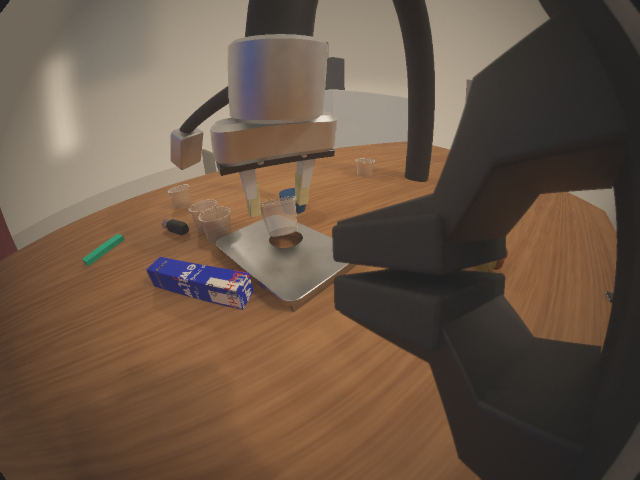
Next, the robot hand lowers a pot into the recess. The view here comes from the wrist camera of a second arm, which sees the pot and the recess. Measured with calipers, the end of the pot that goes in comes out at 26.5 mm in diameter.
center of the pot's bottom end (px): (282, 231)
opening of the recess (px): (285, 238)
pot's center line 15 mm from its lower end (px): (279, 215)
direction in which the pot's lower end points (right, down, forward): [0.16, 0.94, 0.30]
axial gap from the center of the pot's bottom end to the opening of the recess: 7.8 mm
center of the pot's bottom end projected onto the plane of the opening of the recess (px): (283, 239)
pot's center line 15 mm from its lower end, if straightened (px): (281, 216)
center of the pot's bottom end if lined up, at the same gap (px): (285, 231)
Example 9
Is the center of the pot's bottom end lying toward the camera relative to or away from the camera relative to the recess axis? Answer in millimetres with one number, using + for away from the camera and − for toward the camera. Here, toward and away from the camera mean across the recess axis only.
-0.7
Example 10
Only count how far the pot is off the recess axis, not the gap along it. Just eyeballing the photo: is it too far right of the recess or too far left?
It's too far left.
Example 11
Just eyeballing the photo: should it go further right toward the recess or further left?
It should go further right.
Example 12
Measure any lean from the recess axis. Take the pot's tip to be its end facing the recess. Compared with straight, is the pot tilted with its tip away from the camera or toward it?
It's tilted with its tip toward the camera.
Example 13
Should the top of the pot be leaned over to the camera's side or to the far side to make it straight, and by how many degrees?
To the camera's side, 16 degrees.
